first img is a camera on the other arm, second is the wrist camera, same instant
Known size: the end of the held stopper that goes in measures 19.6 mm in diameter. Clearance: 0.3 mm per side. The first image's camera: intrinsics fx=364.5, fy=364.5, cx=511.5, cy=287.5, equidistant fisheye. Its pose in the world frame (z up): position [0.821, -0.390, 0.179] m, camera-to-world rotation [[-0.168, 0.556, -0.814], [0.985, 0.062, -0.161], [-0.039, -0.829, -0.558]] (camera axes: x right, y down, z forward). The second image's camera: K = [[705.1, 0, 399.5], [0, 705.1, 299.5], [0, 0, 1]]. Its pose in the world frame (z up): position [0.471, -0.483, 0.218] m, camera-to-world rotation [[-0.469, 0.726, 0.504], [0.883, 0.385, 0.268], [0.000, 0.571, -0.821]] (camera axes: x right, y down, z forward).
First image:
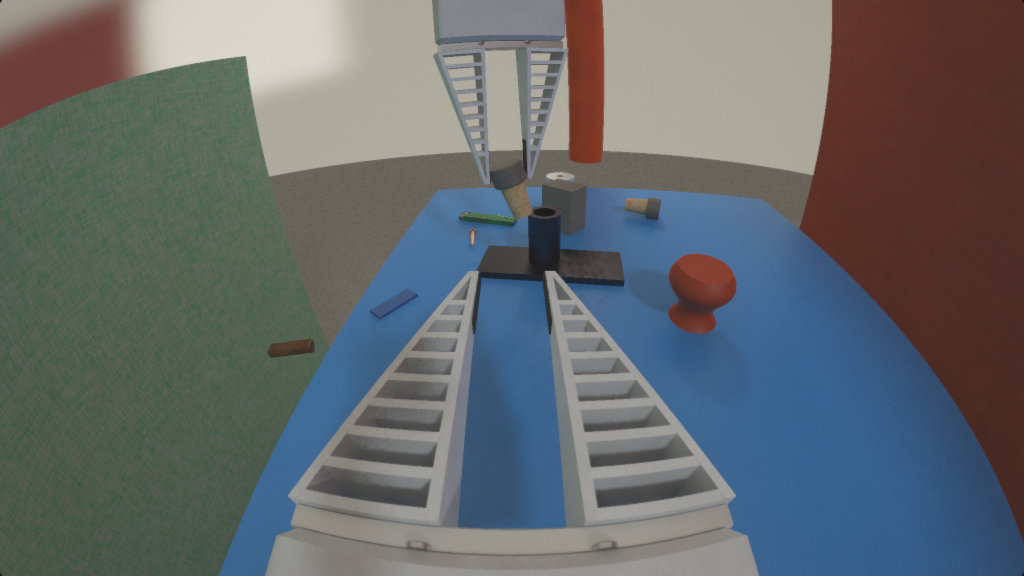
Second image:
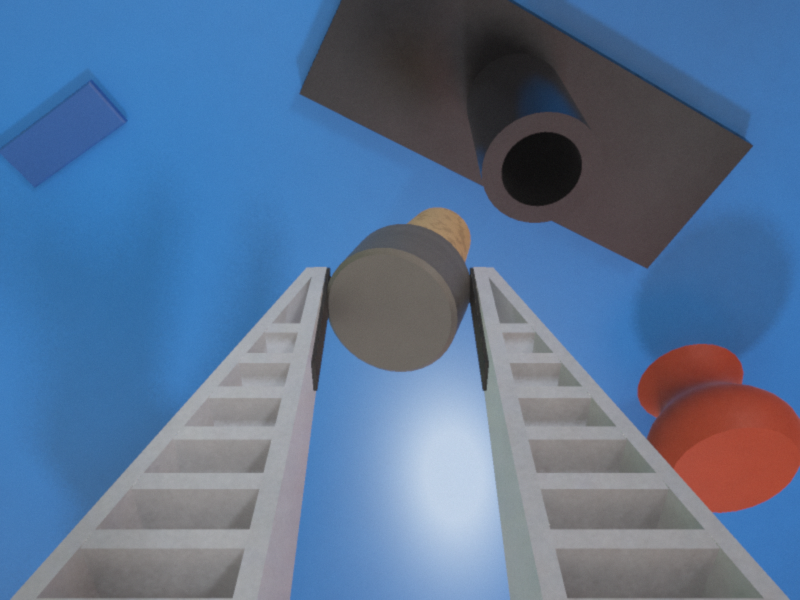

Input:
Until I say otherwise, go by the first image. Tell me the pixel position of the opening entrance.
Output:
(544, 212)
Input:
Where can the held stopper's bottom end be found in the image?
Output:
(523, 214)
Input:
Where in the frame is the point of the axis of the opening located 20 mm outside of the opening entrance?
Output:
(544, 190)
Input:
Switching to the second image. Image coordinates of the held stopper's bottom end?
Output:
(439, 237)
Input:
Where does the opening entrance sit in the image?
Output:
(541, 170)
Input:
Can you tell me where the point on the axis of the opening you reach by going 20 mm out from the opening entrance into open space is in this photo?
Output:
(556, 207)
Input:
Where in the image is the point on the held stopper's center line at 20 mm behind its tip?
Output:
(419, 267)
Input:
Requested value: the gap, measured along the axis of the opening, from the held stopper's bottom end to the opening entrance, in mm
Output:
7.4
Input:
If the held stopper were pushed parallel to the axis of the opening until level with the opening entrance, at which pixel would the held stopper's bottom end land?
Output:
(438, 223)
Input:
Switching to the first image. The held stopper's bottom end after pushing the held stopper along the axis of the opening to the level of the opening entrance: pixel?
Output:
(523, 222)
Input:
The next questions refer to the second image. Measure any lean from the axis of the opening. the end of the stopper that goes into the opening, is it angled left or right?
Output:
right
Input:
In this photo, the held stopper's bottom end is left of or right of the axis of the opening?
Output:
Left
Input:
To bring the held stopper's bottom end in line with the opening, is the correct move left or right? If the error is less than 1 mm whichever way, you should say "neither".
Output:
Right
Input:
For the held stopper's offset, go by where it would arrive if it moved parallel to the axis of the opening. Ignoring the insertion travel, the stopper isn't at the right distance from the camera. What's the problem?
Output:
It's too far from the camera.
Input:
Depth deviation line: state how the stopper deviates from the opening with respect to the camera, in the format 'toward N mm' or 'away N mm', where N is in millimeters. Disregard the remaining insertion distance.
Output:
away 7.7 mm
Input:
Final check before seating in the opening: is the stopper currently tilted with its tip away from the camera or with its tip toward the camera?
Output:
It is tilted with its tip 13.1° away from the camera.
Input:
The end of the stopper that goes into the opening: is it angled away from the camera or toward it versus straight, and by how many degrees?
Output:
Away from the camera, 13.1°
